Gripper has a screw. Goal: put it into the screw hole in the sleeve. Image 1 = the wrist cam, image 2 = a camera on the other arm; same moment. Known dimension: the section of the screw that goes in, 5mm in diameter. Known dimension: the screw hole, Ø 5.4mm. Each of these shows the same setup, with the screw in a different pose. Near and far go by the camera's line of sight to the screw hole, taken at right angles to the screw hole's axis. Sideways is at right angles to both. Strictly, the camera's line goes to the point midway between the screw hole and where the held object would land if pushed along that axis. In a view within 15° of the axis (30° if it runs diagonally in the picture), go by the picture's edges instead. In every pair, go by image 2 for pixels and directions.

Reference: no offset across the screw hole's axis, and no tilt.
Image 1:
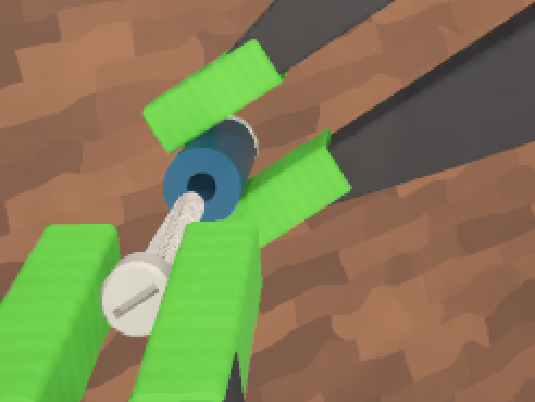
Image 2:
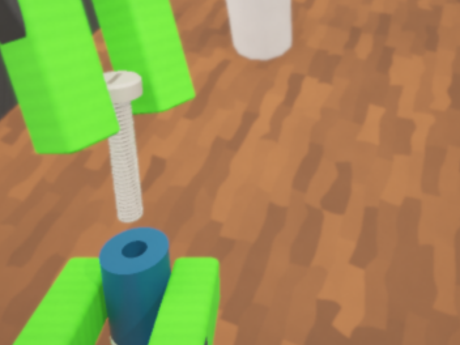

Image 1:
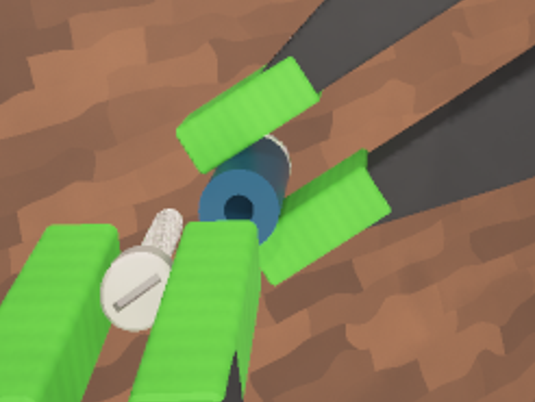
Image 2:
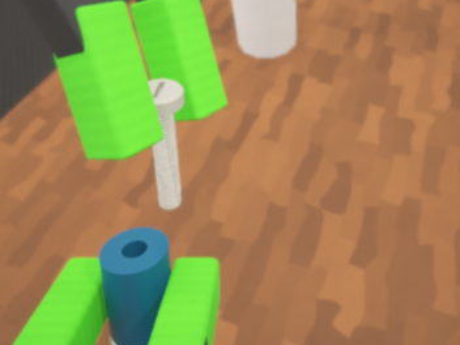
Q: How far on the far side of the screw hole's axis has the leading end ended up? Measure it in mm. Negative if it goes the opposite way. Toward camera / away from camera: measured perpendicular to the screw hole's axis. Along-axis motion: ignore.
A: 7

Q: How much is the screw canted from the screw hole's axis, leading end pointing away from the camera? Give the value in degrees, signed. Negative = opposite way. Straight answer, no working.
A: 10
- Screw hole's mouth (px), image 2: (134, 249)

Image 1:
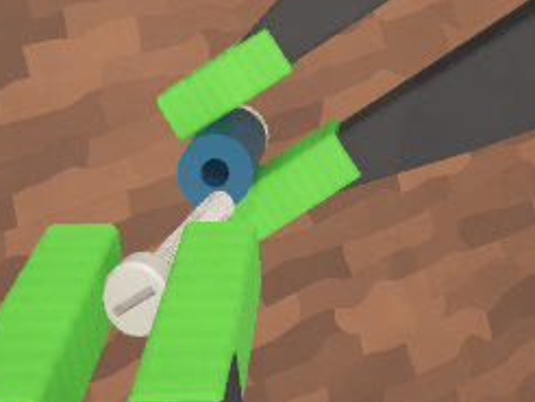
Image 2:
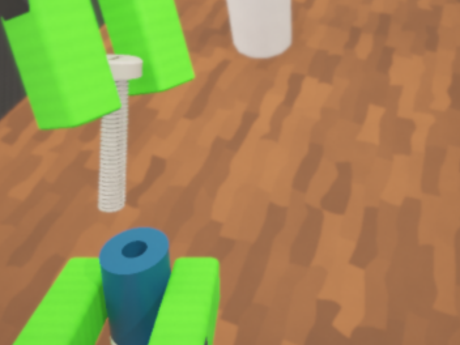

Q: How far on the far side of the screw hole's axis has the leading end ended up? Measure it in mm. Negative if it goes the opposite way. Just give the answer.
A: -1

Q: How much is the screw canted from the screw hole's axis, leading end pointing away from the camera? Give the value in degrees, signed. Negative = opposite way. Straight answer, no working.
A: -6
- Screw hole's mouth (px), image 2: (134, 249)

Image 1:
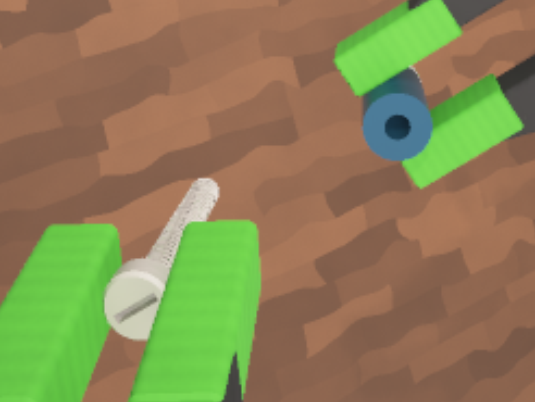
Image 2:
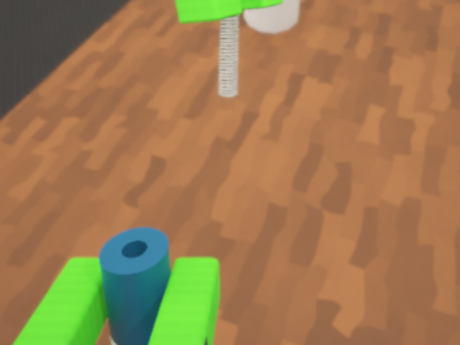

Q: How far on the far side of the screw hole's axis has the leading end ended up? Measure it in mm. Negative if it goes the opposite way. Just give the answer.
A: 24

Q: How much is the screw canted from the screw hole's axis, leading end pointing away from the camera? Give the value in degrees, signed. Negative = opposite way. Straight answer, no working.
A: -4
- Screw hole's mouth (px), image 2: (134, 249)

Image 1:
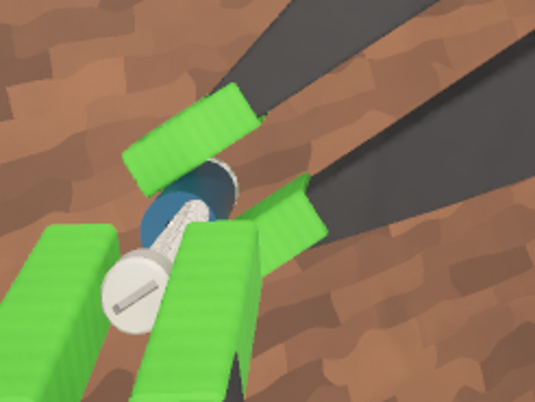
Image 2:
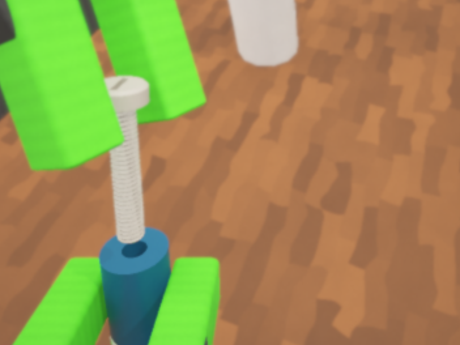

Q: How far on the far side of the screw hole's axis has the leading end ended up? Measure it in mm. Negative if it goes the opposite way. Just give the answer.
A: -9

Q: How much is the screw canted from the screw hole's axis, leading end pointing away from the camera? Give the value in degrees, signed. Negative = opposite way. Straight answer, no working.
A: 0
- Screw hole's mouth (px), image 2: (134, 249)
